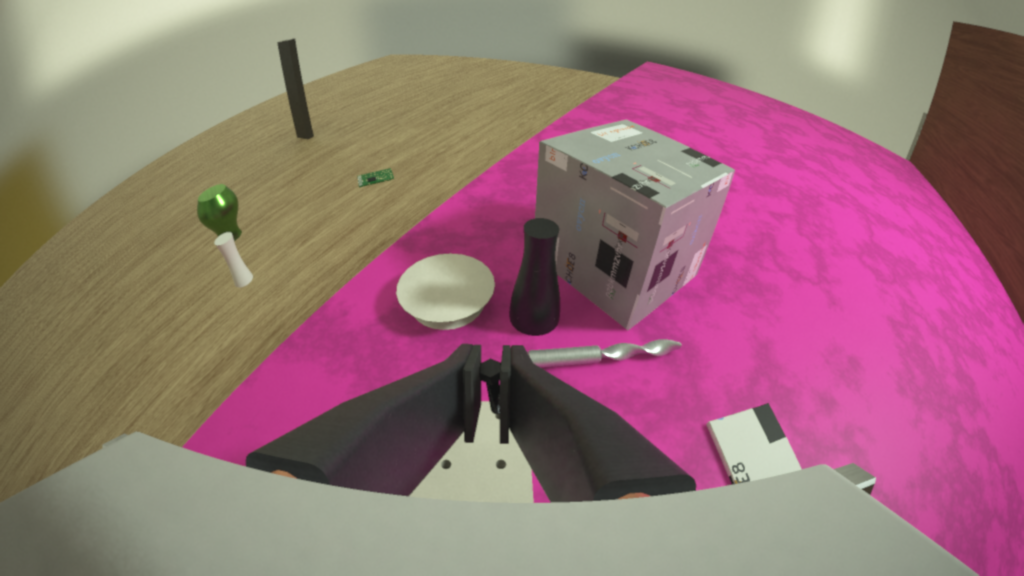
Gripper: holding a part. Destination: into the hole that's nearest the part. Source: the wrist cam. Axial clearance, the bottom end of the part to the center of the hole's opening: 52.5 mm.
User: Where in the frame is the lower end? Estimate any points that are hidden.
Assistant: (496, 409)

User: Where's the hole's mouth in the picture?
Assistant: (500, 464)

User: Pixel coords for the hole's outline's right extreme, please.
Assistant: (506, 464)

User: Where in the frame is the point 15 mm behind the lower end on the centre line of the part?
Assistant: (492, 384)

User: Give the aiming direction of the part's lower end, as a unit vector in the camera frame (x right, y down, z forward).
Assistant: [0.05, 0.73, 0.68]

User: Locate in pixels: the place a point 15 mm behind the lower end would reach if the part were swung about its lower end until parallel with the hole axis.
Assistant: (496, 384)

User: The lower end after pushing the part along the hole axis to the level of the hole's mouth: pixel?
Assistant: (498, 465)

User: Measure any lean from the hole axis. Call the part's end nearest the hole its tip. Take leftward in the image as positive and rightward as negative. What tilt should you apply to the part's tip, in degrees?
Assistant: 4°

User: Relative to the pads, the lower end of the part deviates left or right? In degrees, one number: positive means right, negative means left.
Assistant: 4

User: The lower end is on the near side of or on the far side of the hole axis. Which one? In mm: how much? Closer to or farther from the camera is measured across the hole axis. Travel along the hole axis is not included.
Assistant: 1 mm to the near side

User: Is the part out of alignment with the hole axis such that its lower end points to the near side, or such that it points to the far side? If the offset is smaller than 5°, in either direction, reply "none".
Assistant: none
